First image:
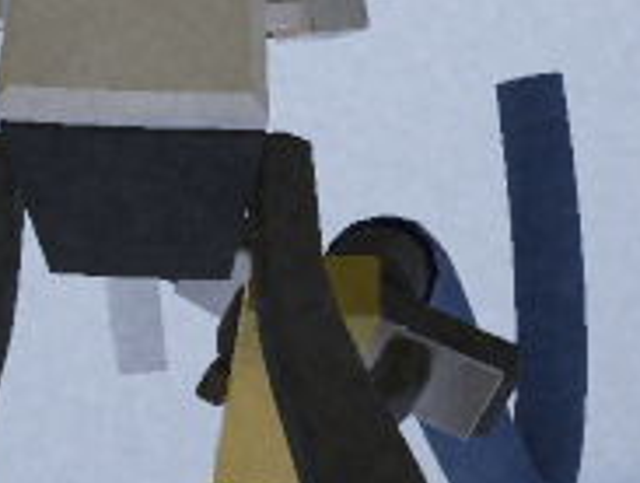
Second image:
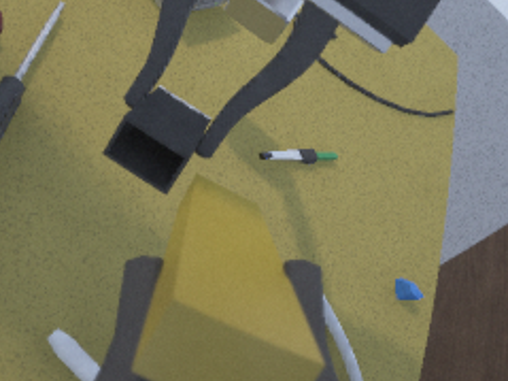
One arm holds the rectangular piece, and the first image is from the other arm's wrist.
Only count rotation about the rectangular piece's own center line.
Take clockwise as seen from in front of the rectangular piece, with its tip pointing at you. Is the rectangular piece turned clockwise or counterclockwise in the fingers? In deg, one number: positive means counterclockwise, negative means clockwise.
26.5

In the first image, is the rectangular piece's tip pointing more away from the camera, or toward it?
Toward
